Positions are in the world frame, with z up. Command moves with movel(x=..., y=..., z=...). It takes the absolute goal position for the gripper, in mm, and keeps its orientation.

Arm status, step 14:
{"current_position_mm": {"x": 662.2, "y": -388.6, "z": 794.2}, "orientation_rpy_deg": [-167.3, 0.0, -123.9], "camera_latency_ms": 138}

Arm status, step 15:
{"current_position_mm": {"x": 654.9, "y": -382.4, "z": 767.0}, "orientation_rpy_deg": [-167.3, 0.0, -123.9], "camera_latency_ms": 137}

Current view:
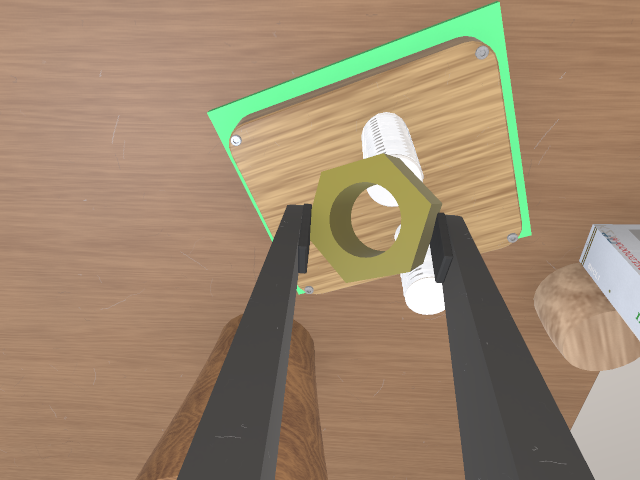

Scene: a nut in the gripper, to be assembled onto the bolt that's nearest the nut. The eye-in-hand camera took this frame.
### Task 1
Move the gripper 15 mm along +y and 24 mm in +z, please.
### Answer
movel(x=654.9, y=-367.4, z=791.0)
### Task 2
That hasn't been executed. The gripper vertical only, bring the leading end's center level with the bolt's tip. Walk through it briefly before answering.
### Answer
Now at {"x": 654.9, "y": -382.4, "z": 767.0}
Move by {"x": 0.0, "y": 0.0, "z": -17.8}
x: 654.9 + 0.0 = 654.9
y: -382.4 + 0.0 = -382.4
z: 767.0 - 17.8 = 749.2
=> movel(x=654.9, y=-382.4, z=749.2)
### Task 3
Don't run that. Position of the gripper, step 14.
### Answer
{"x": 662.2, "y": -388.6, "z": 794.2}
